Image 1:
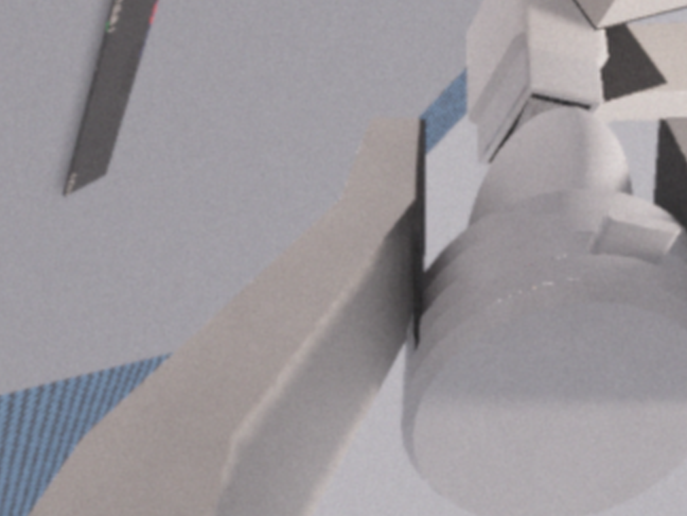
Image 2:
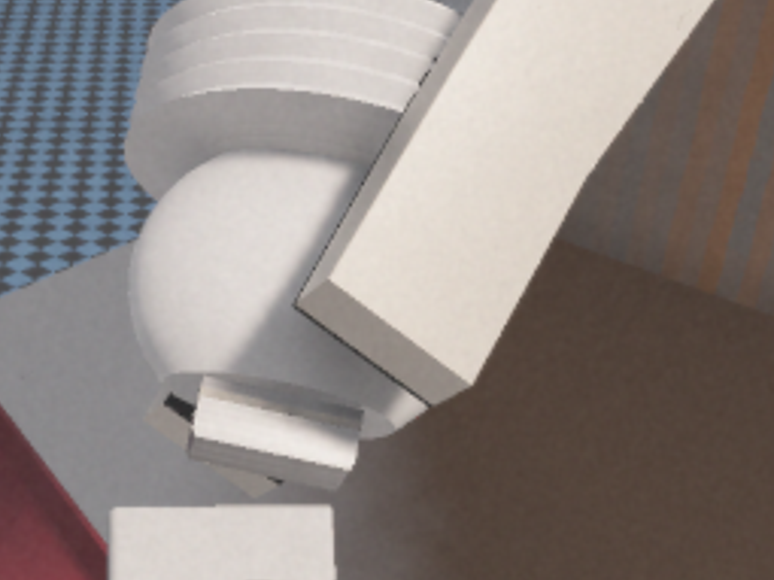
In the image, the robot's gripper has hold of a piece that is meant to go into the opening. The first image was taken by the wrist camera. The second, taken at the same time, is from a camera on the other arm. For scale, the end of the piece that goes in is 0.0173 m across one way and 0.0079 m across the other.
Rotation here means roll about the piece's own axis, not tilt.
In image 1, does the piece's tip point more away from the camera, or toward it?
Away
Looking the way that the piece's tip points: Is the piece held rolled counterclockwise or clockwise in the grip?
Clockwise
